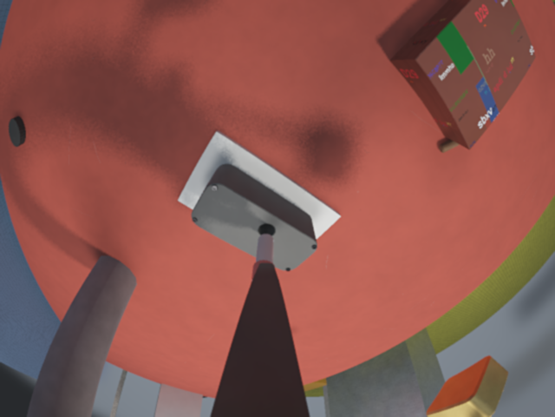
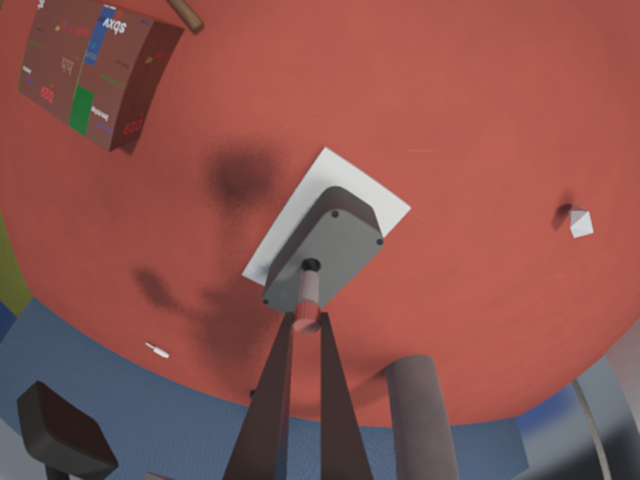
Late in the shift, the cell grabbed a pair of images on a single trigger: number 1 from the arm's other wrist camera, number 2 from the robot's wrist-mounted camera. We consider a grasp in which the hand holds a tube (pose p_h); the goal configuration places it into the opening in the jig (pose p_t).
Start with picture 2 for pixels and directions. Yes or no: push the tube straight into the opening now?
Yes. It's lined up and straight, so guide it straight in.
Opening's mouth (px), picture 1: (266, 230)
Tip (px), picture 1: (266, 239)
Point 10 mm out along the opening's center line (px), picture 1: (266, 238)
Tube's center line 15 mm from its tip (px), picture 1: (265, 253)
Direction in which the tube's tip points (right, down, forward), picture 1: [0.01, -0.55, 0.83]
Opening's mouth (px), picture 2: (310, 266)
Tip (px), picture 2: (309, 276)
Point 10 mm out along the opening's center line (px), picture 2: (310, 275)
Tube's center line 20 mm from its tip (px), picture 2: (308, 298)
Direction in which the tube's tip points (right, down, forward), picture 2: [0.02, -0.57, 0.82]
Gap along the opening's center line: 11 mm
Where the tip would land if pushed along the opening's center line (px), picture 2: (310, 266)
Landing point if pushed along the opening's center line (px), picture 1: (266, 230)
